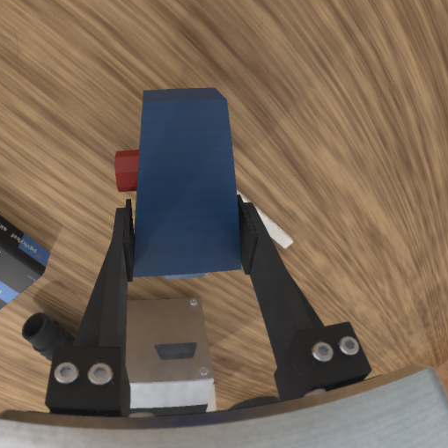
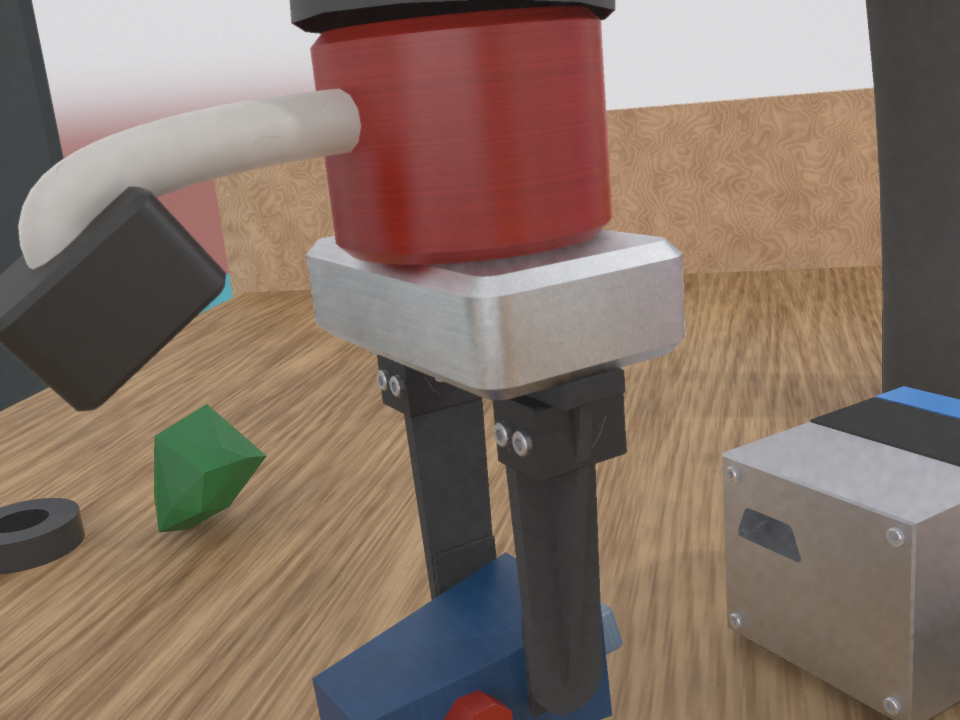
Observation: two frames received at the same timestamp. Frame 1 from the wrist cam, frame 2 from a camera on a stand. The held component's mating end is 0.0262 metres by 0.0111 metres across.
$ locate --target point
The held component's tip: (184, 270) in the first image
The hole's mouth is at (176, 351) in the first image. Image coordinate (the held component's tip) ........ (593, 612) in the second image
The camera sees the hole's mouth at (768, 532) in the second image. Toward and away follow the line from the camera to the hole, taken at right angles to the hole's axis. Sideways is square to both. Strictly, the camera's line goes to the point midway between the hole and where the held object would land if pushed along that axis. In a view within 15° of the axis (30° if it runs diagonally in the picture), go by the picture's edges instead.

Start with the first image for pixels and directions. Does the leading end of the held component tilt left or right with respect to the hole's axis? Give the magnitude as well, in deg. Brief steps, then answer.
Leading end at (184, 270)
50 mm back along its center line: (183, 174)
If it were straight, that would be at (187, 176)
The difference has a component of 3.5 px left
At about 2.64 px/mm, that's 3.5 / 2.64 = 1.3 mm
Its tail end leans asin(1.3 / 50) = 1° that way, so its leading end points right
So: 1° right

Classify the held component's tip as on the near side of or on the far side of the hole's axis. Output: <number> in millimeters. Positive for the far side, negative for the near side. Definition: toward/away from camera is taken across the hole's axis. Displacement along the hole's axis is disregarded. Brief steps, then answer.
The first image: leading end at (184, 270), hole at (176, 351)
The second image: leading end at (593, 612), hole at (768, 532)
Let g be the gap along the axis, d the offset away from the first image's camera, and s the offset to the right in the first image
s ≈ 2.1 mm
In the first image it looks 37.6 mm out along the axis: 0.5 g + 0.86 d - 0.01 s = 37.6
In the second image it looks 54.4 mm out along the axis: 0.76 g + 0.43 d + 0.49 s = 54.4
Solving: g = 67.8 mm, d = 4.3 mm
So: 4.3

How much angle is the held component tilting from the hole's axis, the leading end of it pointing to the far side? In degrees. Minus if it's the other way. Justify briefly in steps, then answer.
If it were straight, the held component would be seen about 44° from end-on
It's seen about 46° from end-on
Its tail end leans 46 - 44 = 2° to the far side, so its leading end points to the near side
So: -2

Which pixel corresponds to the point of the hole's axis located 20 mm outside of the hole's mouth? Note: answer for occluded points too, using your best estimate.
(177, 333)

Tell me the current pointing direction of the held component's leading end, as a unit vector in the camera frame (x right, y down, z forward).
[0.05, 0.85, 0.52]

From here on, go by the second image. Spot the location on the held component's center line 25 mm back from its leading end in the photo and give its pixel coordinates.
(522, 646)

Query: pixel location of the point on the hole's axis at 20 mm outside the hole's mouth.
(721, 552)

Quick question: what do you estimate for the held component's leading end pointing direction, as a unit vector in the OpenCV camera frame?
[0.83, -0.26, 0.49]

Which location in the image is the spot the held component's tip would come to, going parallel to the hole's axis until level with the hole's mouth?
(762, 540)

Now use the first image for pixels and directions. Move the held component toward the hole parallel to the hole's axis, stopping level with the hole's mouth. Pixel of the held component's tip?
(180, 345)

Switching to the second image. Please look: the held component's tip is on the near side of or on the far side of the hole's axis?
Far side

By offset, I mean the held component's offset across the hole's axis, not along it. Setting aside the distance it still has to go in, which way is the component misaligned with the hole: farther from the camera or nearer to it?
Farther
